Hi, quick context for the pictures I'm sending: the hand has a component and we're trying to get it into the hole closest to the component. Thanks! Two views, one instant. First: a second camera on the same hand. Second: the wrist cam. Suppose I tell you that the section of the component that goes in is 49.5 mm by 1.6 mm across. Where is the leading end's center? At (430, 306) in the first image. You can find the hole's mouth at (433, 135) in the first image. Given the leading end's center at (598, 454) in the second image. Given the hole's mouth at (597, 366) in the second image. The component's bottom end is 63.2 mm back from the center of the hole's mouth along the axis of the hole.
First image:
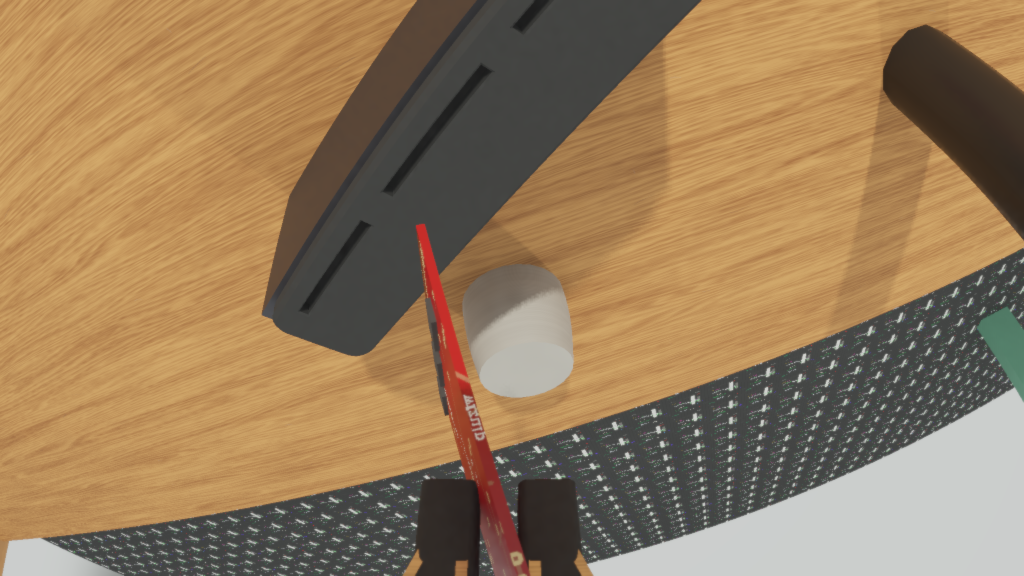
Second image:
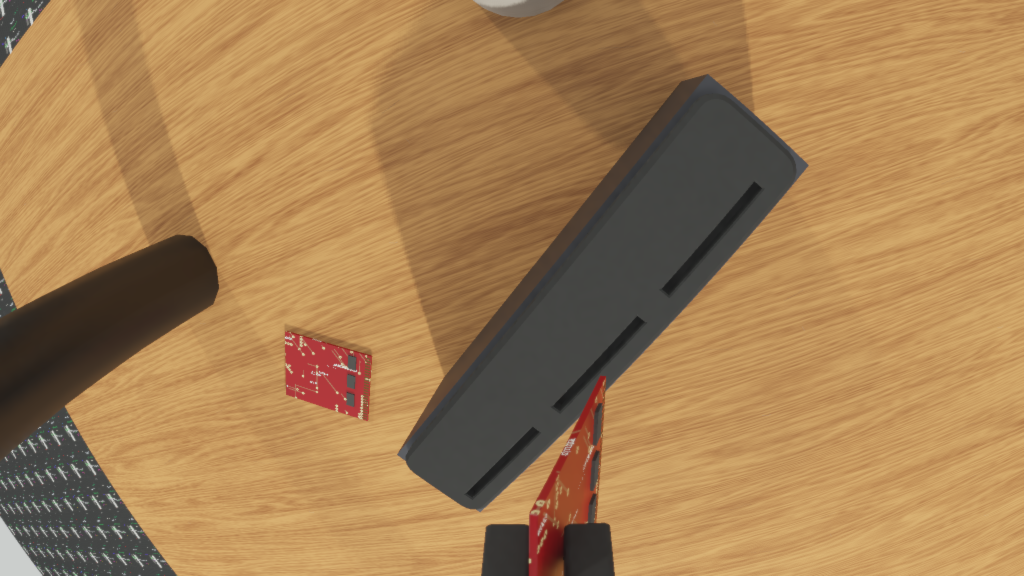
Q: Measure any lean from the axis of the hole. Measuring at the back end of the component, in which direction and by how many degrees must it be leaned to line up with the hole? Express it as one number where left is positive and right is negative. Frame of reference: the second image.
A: -9.0°

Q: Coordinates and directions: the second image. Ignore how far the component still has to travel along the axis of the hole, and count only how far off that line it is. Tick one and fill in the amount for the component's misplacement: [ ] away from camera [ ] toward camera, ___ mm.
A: Toward camera, 4.3 mm

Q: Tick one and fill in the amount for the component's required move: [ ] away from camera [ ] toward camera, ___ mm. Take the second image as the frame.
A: Away from camera, 4.3 mm

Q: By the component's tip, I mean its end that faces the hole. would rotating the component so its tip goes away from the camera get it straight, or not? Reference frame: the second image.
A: no

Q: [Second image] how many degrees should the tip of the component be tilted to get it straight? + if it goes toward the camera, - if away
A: +4.8°

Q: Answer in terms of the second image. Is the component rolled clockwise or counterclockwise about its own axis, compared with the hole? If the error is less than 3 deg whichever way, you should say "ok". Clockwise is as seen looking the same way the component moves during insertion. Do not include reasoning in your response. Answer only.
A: Counterclockwise

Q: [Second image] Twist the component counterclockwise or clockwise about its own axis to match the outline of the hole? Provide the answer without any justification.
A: Clockwise
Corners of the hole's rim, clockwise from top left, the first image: (481, 65), (492, 72), (392, 197), (382, 192)
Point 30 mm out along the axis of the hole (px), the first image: (436, 195)
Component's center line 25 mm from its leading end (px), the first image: (458, 409)
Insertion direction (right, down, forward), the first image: [-0.14, -0.72, 0.68]
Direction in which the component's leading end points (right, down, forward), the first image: [-0.29, -0.76, 0.59]
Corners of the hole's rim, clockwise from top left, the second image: (637, 316), (645, 322), (559, 412), (552, 406)
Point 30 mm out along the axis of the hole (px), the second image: (593, 406)
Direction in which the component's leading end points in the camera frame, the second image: [0.33, -0.23, 0.91]
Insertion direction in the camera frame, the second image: [0.18, -0.33, 0.93]
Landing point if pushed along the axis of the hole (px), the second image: (605, 357)
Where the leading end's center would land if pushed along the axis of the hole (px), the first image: (423, 148)

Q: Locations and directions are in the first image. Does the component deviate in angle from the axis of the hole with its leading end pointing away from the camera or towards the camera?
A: Towards

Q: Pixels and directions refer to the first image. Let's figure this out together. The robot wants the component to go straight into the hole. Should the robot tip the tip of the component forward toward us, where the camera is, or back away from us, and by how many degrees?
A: Back away from us, 4.8 degrees.
